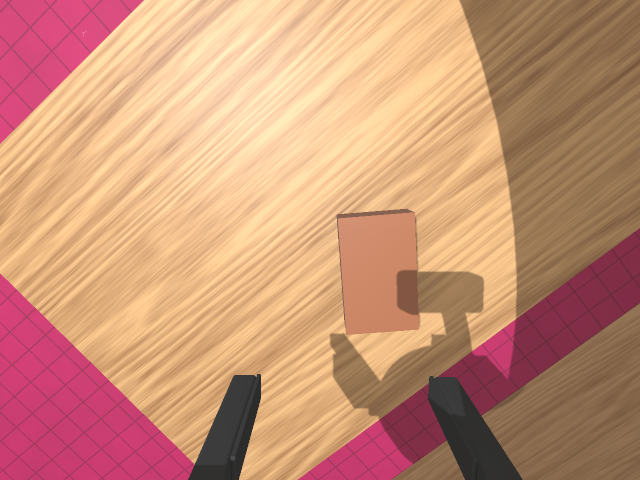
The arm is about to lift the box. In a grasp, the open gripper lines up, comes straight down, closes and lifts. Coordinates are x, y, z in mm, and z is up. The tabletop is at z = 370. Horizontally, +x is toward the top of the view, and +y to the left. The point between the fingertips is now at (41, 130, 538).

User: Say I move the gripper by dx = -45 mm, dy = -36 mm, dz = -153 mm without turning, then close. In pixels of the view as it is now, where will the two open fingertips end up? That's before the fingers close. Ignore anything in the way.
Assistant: (338, 331) and (417, 331)

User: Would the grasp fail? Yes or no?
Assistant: Yes

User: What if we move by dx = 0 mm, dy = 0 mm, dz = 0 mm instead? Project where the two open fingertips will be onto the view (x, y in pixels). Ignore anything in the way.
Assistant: (261, 386) and (428, 388)

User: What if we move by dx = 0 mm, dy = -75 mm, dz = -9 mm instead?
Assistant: (449, 374) and (608, 376)

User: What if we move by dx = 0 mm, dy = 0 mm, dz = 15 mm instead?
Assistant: (254, 409) and (440, 411)

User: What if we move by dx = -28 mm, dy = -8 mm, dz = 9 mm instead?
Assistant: (281, 469) and (453, 471)
